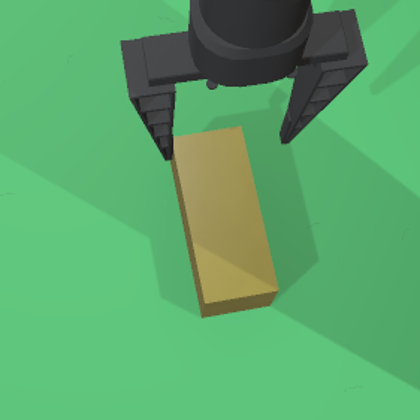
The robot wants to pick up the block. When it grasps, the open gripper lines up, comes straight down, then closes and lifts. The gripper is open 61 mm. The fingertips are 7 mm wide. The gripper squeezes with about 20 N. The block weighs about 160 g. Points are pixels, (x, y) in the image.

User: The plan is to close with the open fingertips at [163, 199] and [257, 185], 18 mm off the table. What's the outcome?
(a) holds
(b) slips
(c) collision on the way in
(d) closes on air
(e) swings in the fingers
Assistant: a
